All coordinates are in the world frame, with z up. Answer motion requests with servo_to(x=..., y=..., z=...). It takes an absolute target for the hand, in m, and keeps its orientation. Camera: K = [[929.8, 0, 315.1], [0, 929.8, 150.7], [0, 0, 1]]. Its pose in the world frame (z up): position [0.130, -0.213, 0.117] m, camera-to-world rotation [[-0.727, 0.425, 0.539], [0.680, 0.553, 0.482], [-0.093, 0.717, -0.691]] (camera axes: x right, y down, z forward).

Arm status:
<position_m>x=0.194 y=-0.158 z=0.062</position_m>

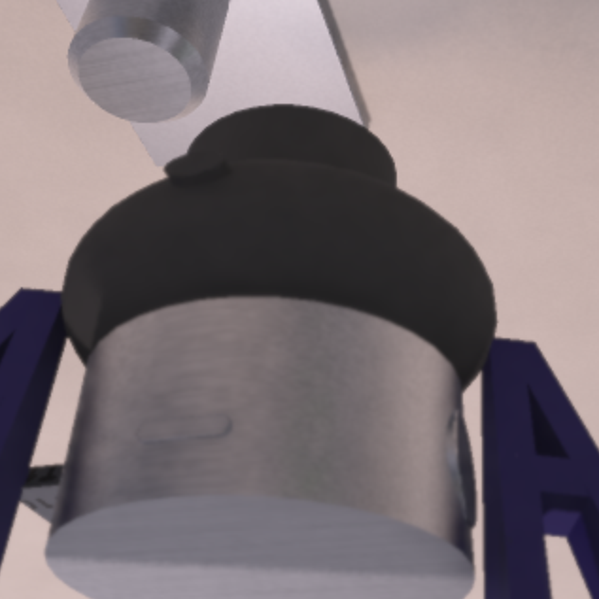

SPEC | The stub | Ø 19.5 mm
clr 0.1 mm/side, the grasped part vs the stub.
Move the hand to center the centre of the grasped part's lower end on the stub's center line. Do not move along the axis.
servo_to(x=0.212, y=-0.172, z=0.062)
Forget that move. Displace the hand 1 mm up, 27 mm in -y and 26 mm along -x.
servo_to(x=0.168, y=-0.185, z=0.063)
